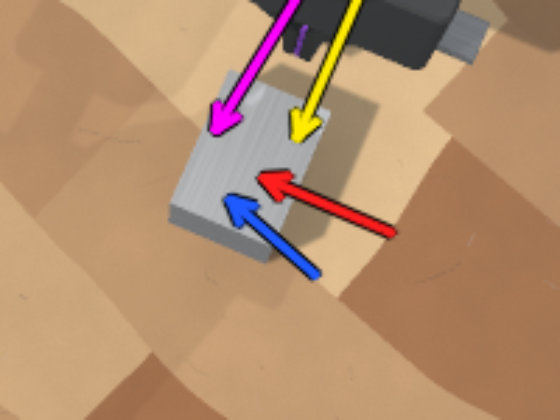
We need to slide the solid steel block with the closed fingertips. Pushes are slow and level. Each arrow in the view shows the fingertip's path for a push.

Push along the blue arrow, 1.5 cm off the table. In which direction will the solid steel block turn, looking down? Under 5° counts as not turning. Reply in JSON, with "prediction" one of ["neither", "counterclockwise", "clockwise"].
{"prediction": "clockwise"}
